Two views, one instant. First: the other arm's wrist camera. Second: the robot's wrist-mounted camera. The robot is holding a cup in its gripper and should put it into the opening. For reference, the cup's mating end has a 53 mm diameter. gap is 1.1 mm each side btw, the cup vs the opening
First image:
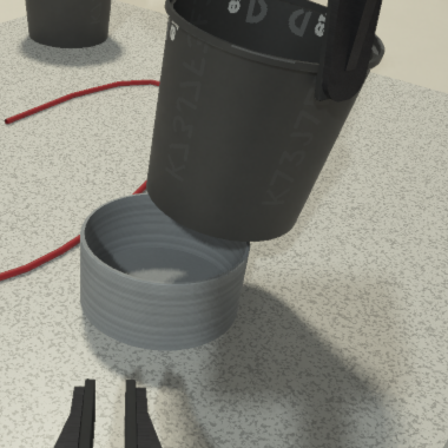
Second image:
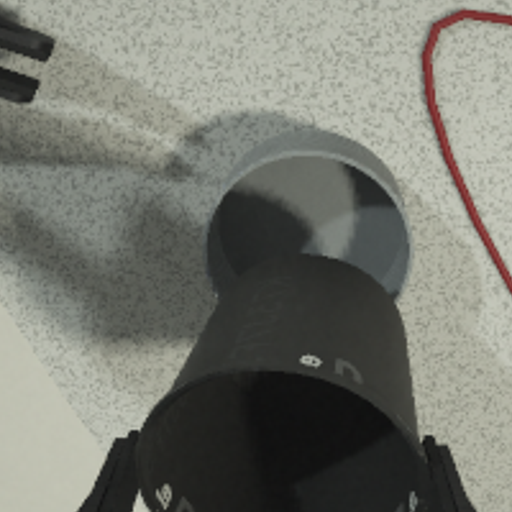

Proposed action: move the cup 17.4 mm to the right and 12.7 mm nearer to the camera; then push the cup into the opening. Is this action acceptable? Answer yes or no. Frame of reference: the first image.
No. That move goes the wrong way. Swing the cup's rear end 7 deg to the left, pivoting on its leading end. Shift the cup 17.4 mm to the left and 12.7 mm nearer to the camera. Then push it straight in.
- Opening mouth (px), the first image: (165, 234)
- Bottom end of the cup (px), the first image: (221, 197)
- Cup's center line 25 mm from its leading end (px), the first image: (242, 128)
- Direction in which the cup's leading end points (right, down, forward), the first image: [-0.17, 0.73, 0.67]
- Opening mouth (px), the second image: (307, 254)
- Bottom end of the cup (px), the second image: (308, 340)
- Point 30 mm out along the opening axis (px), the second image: (302, 299)
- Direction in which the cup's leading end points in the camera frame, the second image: [0.12, -0.61, 0.79]
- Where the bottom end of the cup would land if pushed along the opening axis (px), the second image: (309, 325)
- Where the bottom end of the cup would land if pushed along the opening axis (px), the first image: (218, 220)
